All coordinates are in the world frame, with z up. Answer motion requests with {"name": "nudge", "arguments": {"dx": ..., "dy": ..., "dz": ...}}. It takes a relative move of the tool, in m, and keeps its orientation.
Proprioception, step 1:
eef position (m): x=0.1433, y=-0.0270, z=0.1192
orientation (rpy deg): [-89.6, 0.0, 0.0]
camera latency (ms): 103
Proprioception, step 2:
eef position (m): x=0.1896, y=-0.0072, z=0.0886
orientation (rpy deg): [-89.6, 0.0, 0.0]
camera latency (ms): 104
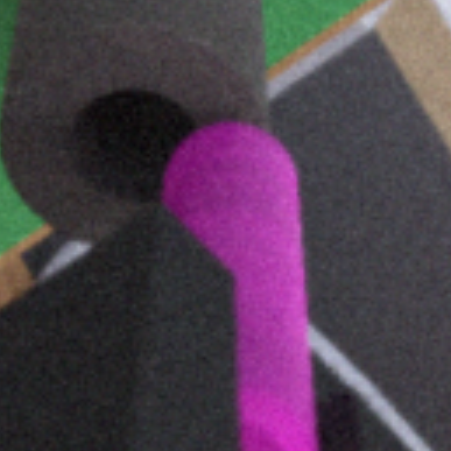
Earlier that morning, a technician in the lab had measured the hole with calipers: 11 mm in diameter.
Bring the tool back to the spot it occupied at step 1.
{"name": "nudge", "arguments": {"dx": -0.0463, "dy": -0.0198, "dz": 0.0306}}
